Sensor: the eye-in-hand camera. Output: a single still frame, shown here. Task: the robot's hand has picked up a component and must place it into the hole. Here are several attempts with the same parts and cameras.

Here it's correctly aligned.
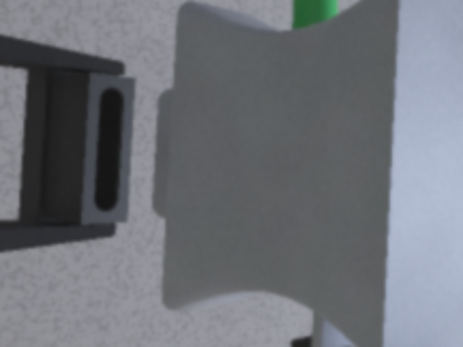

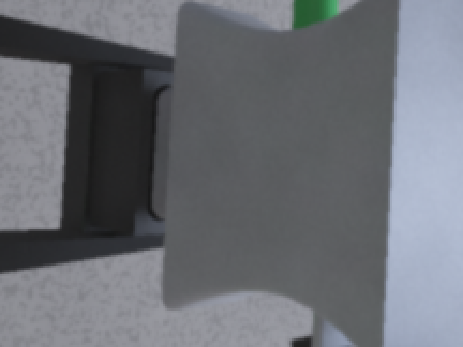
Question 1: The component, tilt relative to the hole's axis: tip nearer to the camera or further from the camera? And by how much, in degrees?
0°
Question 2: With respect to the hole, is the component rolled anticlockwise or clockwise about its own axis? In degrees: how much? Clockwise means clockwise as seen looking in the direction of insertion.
0°
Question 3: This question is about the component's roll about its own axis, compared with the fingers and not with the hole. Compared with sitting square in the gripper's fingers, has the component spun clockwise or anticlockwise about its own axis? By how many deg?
0°
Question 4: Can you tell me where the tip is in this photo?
(164, 152)

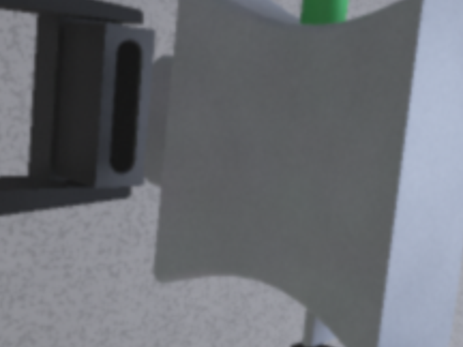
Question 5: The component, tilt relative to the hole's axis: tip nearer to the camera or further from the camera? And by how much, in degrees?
4° nearer
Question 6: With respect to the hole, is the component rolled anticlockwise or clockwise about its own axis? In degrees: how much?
1° anticlockwise
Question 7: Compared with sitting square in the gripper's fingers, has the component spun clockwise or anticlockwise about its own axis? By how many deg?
4° anticlockwise
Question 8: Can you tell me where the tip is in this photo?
(157, 119)

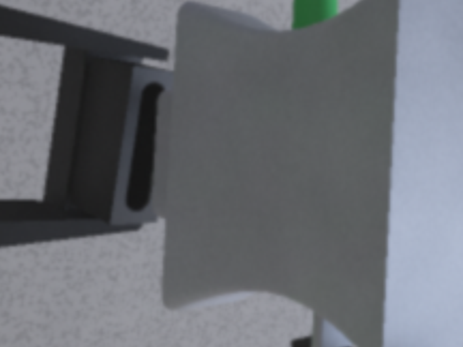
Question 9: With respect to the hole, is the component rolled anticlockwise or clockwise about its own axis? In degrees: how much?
0°
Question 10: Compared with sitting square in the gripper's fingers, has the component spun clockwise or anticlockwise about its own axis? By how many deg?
0°
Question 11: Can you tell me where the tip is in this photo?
(164, 152)

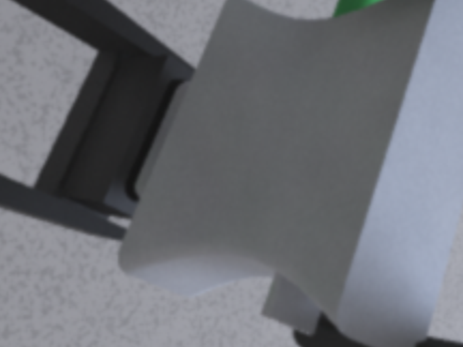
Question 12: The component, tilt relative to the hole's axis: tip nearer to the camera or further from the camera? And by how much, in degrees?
0°
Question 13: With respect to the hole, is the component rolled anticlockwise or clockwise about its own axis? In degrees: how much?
0°
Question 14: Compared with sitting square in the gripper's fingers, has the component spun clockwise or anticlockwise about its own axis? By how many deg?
23° clockwise
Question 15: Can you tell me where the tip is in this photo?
(165, 139)

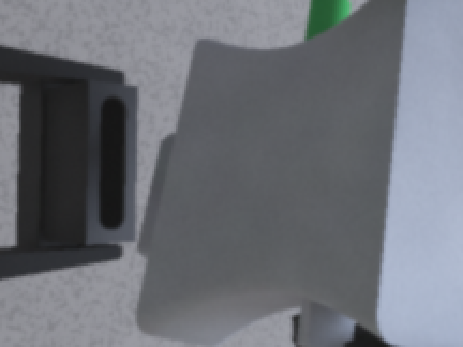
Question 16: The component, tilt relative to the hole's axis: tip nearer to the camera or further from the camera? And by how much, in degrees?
1° nearer
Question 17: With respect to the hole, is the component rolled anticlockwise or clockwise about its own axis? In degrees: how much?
18° clockwise
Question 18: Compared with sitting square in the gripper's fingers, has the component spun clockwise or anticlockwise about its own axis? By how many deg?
18° clockwise
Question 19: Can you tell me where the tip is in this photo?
(158, 195)

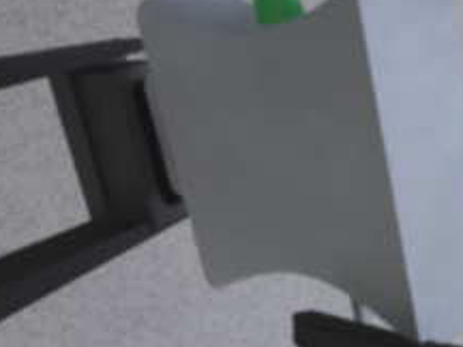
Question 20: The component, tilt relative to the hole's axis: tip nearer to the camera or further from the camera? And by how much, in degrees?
2° nearer
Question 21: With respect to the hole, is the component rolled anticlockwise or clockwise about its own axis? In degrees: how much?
1° anticlockwise
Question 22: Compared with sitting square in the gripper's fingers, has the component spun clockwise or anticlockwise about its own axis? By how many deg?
22° anticlockwise
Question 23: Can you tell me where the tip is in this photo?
(167, 134)

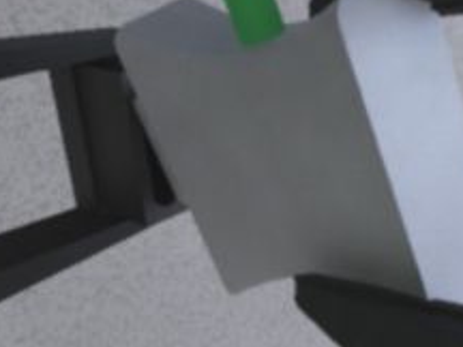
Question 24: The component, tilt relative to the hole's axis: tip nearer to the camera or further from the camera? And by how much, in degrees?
3° further
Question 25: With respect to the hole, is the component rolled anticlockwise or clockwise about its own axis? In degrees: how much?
12° anticlockwise
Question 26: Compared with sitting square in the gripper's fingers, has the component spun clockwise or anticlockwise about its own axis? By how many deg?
31° anticlockwise
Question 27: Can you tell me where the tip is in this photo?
(164, 147)
